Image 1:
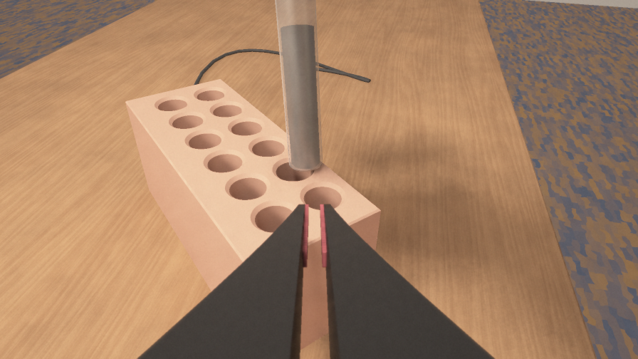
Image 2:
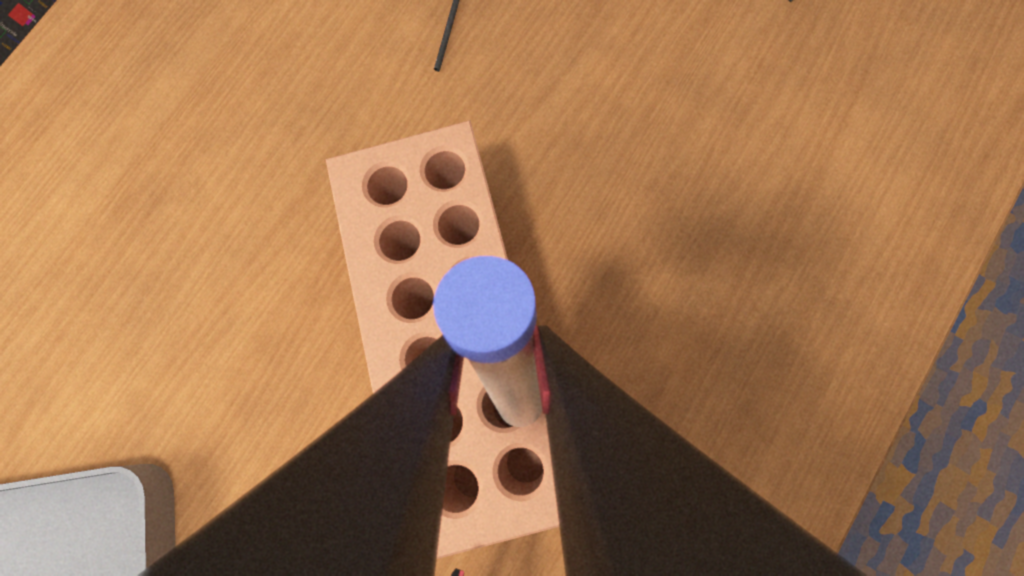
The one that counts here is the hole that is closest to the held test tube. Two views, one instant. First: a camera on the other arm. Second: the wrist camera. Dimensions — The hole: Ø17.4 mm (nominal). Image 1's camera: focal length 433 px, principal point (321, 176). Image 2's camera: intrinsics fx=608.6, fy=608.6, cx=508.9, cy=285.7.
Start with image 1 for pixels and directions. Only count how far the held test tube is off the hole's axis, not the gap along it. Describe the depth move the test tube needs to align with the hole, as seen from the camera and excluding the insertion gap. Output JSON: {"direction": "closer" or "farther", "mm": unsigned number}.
{"direction": "closer", "mm": 2.0}

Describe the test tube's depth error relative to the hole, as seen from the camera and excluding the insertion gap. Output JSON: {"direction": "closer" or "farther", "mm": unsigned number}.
{"direction": "farther", "mm": 2.0}

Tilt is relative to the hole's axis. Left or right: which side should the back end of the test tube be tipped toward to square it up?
Right

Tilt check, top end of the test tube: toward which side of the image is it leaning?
Left

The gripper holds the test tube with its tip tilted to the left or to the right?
The tip is tilted to the right.

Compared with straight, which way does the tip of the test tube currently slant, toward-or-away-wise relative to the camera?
Toward the camera

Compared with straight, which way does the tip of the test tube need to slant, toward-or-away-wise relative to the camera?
Away from the camera

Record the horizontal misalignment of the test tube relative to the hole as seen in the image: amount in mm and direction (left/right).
6.2 mm right
